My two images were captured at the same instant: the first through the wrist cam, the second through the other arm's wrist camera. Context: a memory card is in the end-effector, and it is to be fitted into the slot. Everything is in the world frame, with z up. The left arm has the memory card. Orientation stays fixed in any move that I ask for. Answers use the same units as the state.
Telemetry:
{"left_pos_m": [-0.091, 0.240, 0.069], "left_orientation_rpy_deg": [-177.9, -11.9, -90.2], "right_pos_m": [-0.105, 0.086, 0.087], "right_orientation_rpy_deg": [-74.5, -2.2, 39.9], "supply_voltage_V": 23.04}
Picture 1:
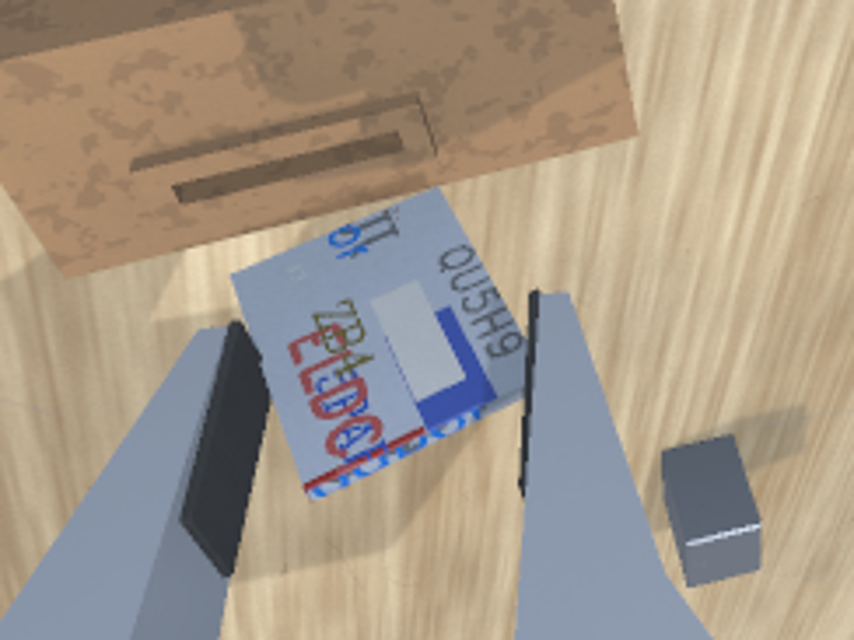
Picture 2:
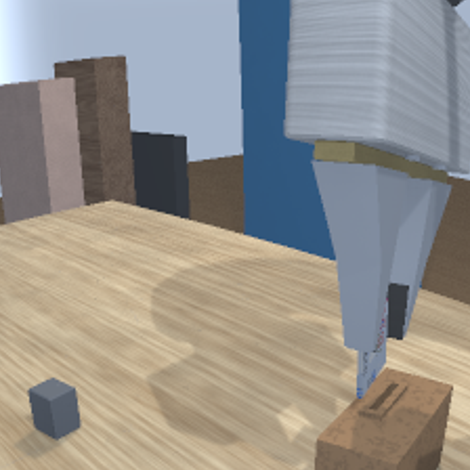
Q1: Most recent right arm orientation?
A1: [-74.5, -2.2, 39.9]
